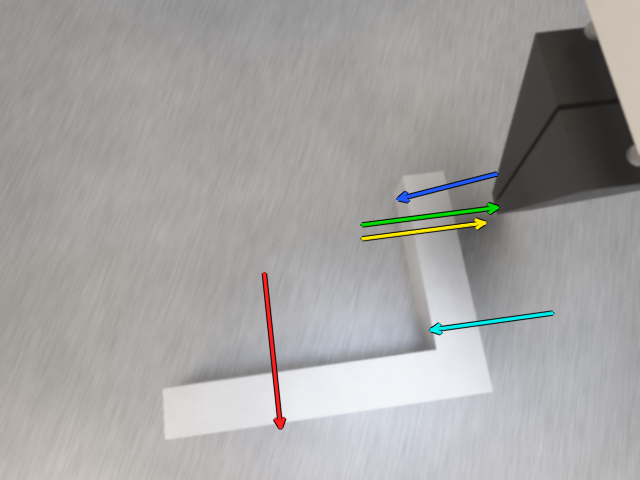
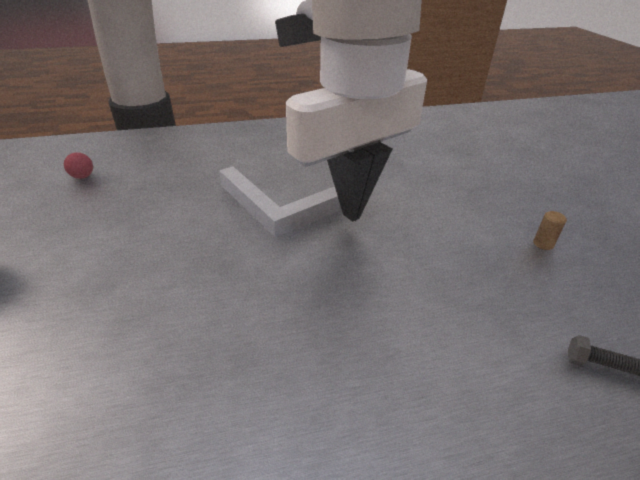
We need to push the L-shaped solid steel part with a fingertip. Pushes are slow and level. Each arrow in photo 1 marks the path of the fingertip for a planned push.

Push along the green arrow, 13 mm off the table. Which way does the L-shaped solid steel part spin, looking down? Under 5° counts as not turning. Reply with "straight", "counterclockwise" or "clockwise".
clockwise
